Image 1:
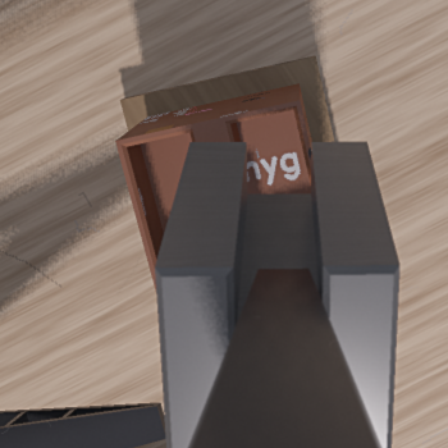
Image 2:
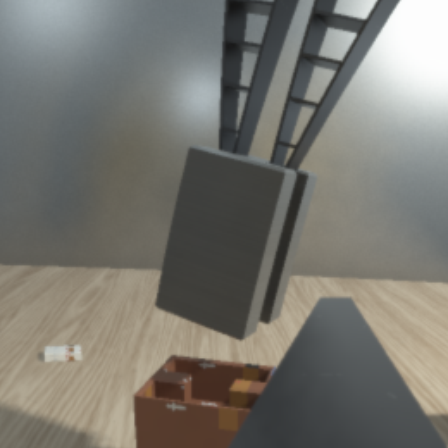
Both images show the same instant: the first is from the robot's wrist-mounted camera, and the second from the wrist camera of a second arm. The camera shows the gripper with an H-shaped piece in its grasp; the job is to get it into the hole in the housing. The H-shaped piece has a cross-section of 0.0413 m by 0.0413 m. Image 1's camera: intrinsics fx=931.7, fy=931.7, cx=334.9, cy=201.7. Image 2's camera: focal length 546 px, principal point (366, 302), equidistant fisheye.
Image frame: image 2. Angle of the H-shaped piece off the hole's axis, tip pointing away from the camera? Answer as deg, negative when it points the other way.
4

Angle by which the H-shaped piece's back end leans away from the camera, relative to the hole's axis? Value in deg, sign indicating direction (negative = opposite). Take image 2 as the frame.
-4

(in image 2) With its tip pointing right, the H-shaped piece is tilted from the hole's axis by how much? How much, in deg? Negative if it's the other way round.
-10

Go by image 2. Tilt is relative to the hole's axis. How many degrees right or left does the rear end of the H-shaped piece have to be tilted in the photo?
10° left.

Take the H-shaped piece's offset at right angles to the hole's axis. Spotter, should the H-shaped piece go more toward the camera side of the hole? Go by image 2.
Yes

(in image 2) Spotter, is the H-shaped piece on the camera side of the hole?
No

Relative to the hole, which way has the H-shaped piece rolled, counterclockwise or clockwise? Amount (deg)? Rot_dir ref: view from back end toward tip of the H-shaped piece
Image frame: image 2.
13 deg clockwise

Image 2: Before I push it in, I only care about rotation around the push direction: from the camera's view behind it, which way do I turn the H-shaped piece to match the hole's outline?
Counterclockwise
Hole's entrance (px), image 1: (229, 210)
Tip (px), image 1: (279, 221)
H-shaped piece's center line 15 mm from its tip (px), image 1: (279, 247)
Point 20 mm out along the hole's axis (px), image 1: (224, 227)
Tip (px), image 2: (219, 314)
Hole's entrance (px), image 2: (209, 380)
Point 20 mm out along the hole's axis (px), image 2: (210, 334)
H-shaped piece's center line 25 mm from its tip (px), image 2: (232, 258)
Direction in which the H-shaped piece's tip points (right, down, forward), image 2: [-0.28, 0.93, 0.24]
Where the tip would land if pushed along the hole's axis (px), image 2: (217, 368)
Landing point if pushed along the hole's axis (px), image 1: (281, 200)
